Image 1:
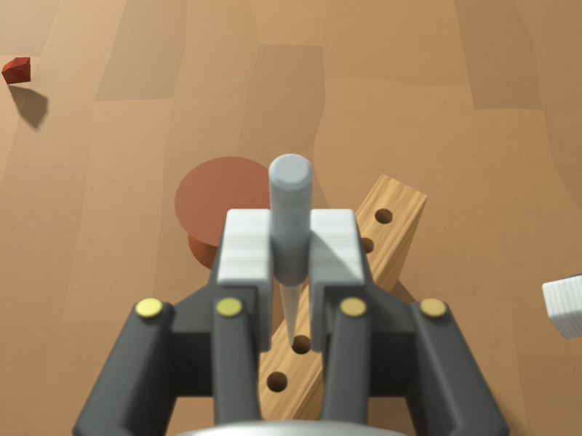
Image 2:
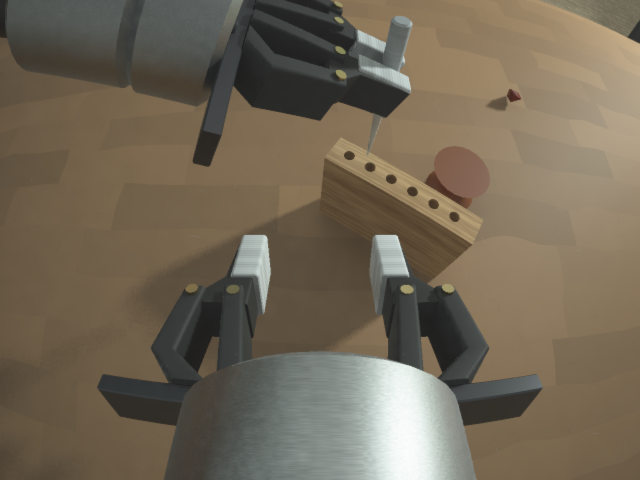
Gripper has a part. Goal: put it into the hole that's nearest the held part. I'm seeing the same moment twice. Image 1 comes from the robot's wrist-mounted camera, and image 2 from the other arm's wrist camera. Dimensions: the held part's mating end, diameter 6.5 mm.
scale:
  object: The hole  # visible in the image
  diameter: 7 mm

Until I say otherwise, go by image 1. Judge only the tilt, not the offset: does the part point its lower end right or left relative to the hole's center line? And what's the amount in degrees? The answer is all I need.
1° right
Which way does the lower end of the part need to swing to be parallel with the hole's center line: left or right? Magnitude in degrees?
1° left
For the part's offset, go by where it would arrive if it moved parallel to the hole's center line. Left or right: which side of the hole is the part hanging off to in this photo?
left
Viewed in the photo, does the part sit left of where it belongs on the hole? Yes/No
Yes
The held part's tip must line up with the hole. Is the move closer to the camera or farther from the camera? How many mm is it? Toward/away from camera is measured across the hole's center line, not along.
3.0 mm farther
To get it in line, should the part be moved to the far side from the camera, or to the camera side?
To the far side from the camera, 3.0 mm.
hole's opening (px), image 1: (301, 344)
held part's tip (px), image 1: (291, 343)
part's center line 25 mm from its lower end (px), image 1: (291, 312)
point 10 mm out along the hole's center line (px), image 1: (302, 333)
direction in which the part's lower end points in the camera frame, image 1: [0.00, 0.53, 0.85]
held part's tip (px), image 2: (367, 154)
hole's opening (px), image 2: (370, 167)
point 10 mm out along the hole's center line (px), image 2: (372, 157)
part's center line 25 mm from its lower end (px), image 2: (374, 127)
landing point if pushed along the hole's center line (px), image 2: (365, 162)
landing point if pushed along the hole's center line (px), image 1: (290, 352)
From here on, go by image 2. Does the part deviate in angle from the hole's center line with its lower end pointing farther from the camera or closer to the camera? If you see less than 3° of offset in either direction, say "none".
none
